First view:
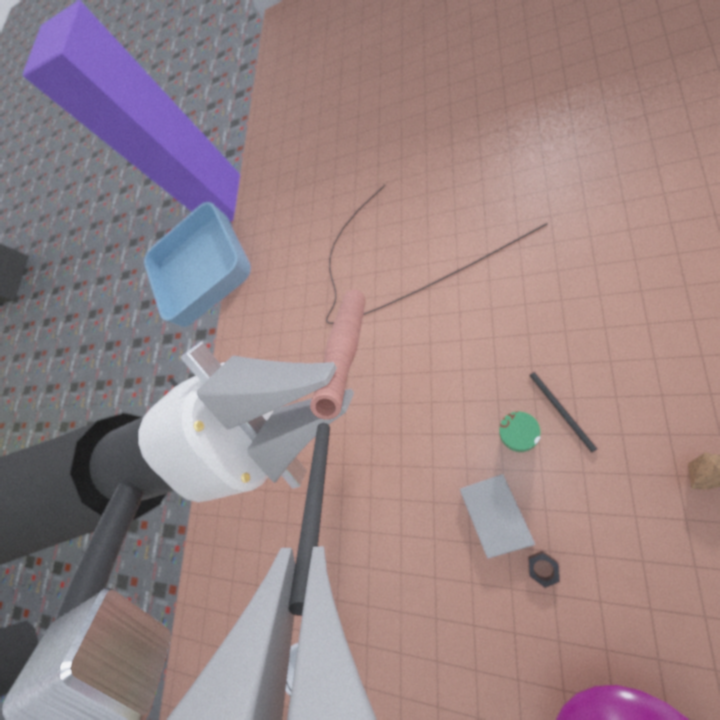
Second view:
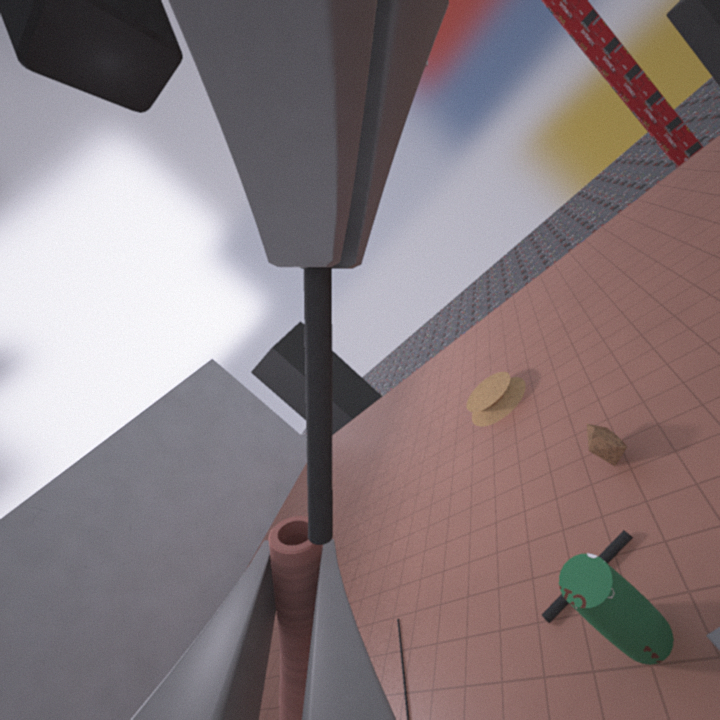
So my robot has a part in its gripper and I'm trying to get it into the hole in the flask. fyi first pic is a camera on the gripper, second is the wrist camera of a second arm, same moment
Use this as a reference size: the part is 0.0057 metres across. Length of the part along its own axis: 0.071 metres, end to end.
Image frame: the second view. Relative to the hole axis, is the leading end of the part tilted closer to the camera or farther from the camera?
closer

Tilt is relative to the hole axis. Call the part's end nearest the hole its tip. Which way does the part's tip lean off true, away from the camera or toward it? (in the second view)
Toward

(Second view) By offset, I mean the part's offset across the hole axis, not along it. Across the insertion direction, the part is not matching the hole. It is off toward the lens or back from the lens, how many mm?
Toward the lens, 6.1 mm.

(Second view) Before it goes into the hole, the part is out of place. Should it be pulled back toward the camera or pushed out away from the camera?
Pushed out

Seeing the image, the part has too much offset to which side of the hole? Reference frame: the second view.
The right

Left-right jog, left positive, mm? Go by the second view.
5.8 mm

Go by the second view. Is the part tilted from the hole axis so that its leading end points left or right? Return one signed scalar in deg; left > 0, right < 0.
3

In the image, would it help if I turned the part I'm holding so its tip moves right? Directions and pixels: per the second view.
Yes
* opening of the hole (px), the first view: [325, 407]
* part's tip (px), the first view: [323, 428]
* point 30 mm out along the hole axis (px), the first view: [312, 456]
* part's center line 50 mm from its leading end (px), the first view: [310, 532]
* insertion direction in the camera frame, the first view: [0.07, -0.44, 0.90]
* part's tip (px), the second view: [320, 536]
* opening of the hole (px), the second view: [295, 532]
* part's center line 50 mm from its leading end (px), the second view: [318, 318]
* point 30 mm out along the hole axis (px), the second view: [285, 419]
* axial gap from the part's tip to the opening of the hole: 2.9 mm
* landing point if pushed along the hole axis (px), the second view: [321, 547]
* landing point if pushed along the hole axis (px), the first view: [324, 424]
